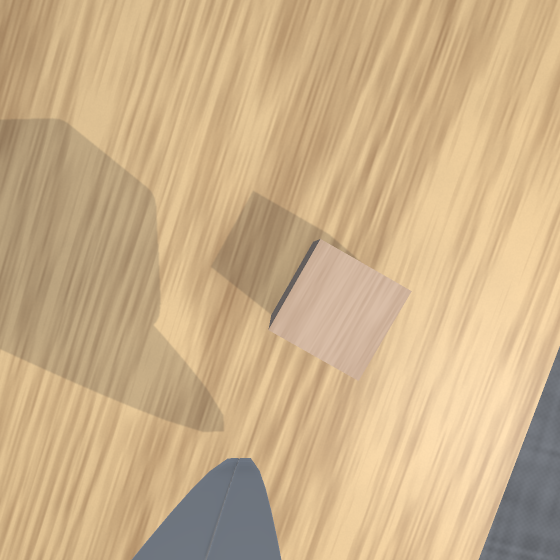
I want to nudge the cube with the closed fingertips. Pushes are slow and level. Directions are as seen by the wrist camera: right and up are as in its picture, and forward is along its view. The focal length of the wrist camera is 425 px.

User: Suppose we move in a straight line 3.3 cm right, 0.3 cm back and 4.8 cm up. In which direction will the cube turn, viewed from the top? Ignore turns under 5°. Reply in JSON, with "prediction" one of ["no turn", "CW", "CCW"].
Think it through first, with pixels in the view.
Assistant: The push goes from (239, 465) to (329, 335).
In the view, it goes mostly up.
The center of mass is at (333, 304).
The push's line passes right of the center of mass.
Pushing up, right of the center of mass, turns it counterclockwise.
Answer: {"prediction": "CCW"}

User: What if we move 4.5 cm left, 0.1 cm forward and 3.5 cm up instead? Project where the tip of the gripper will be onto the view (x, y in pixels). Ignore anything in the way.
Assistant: (120, 368)

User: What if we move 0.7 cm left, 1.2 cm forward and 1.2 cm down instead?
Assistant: (225, 482)
